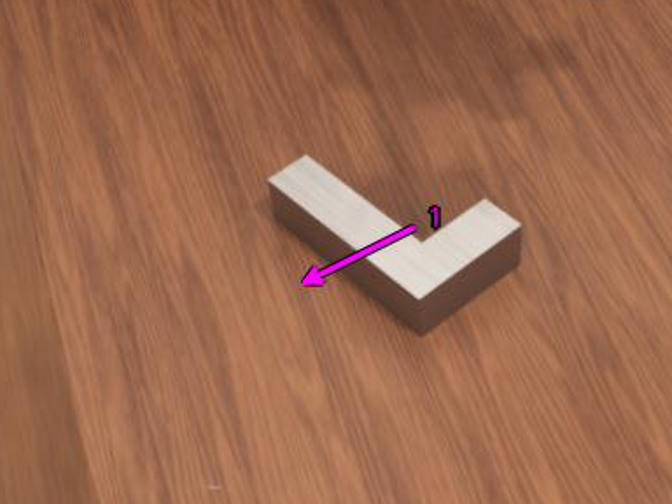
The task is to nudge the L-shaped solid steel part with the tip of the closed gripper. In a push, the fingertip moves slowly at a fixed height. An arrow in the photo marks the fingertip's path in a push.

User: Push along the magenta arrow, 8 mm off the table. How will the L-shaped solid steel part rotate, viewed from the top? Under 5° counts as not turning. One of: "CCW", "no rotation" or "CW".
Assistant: CCW

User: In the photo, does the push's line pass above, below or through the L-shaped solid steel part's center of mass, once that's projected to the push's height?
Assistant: Above it

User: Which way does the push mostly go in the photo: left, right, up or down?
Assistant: left

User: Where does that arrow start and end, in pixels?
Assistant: From [412, 228] to [305, 281]
